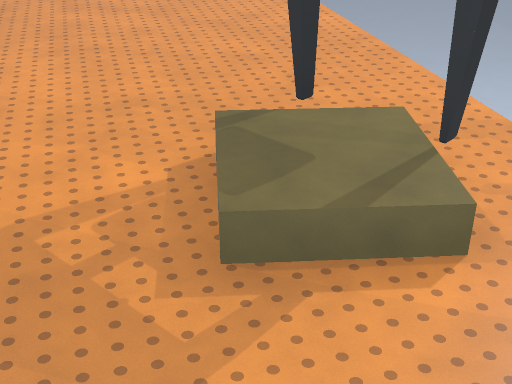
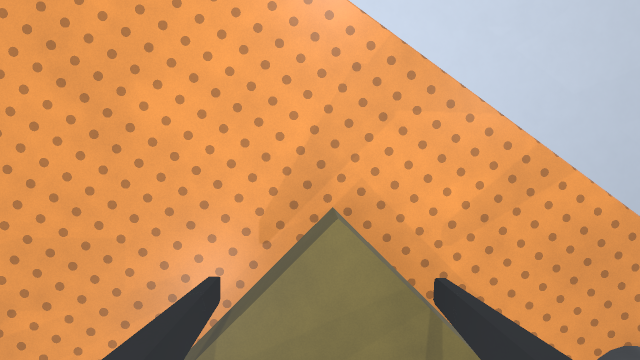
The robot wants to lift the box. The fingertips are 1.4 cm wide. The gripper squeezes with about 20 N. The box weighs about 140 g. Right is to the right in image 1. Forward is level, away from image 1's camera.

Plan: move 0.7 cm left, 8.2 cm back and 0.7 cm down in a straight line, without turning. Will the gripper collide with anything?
Yes.
